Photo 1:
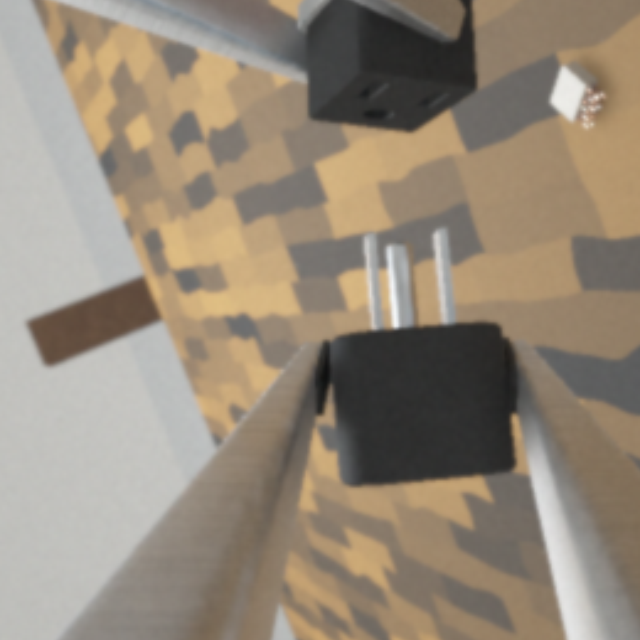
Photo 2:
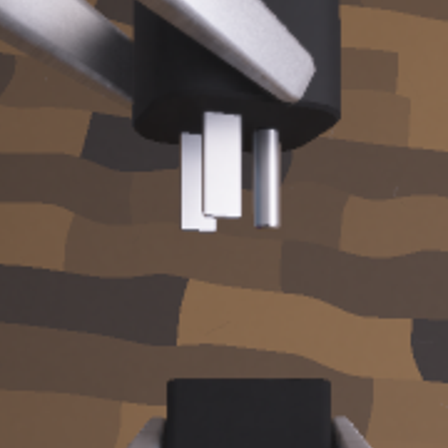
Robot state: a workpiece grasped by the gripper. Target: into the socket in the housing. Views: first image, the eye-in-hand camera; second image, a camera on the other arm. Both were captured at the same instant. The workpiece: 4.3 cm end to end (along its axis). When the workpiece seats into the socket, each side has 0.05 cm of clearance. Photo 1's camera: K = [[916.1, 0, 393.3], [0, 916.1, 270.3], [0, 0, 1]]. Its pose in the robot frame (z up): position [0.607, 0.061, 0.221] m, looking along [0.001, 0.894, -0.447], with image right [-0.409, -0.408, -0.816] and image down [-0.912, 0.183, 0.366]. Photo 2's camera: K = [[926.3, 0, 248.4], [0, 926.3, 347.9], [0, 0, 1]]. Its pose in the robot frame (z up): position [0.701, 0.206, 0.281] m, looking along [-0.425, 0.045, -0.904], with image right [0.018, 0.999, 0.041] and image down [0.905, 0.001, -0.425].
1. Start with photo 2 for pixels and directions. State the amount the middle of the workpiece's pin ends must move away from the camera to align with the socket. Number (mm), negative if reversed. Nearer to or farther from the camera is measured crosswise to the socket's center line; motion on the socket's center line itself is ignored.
0
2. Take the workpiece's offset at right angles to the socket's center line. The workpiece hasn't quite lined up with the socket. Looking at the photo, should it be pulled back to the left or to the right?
It should be pulled back to the right.
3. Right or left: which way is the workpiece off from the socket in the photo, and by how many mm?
Left, 2 mm
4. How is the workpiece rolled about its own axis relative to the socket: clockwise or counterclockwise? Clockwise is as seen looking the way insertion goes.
counterclockwise
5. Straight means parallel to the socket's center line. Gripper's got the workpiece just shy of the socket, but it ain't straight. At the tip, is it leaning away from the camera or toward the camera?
Toward
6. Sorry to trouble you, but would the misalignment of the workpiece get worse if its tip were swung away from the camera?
No
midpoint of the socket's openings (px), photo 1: [390, 105]
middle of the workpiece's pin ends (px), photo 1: [402, 238]
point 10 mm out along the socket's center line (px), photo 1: [392, 154]
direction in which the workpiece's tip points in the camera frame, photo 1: [-0.09, -0.98, 0.16]
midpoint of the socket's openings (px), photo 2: [248, 378]
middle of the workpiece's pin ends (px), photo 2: [236, 227]
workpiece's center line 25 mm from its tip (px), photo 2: [235, 89]
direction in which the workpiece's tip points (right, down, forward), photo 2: [0.01, 1.00, -0.07]
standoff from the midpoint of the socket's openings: 27 mm
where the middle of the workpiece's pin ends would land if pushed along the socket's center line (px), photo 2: [236, 378]
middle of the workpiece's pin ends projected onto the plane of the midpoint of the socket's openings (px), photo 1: [396, 101]
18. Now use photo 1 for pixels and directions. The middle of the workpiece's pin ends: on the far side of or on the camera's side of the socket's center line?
camera's side
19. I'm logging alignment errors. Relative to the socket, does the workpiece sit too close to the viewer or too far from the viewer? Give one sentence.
It sits too close to the viewer.
